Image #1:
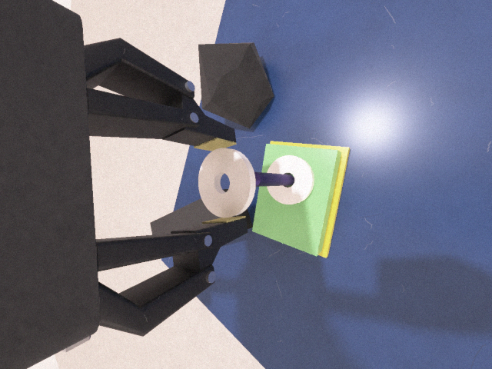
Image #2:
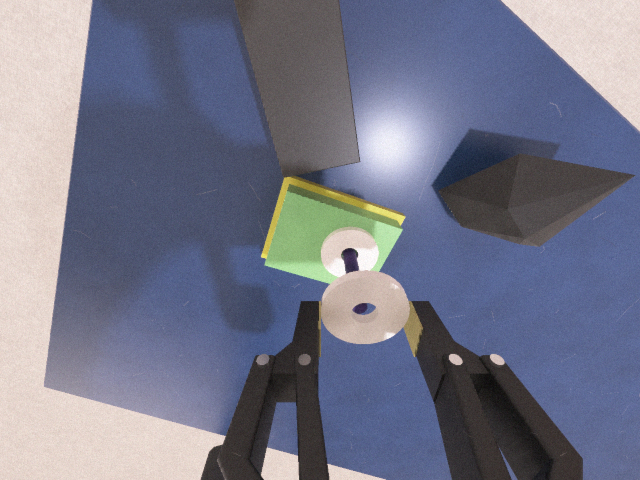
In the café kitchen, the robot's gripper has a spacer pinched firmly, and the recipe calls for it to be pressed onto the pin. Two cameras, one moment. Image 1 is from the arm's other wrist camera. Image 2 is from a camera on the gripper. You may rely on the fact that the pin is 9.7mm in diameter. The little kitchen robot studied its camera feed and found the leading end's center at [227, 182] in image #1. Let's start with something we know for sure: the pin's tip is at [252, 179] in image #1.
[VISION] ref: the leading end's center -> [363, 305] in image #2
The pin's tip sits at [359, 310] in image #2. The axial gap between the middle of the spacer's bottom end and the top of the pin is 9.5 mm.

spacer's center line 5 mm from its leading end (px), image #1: [222, 183]
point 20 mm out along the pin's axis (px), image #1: [232, 178]
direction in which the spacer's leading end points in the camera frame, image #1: [0.58, -0.04, 0.81]
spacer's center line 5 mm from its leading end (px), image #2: [364, 312]
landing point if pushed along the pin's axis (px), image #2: [360, 292]
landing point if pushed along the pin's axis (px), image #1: [236, 182]
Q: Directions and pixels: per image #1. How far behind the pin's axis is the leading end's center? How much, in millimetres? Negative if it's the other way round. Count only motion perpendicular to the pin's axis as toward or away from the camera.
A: +12.4
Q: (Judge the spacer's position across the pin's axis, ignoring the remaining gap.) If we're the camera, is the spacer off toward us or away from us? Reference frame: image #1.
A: away from us
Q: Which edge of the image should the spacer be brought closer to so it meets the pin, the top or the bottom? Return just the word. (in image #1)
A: top
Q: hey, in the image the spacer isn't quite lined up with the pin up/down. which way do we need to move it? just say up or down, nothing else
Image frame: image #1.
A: up
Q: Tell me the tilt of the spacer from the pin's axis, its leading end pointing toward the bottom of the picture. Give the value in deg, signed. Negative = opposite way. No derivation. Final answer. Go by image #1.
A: -2.2
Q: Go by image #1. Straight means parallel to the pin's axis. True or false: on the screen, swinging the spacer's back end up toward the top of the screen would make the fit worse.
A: False
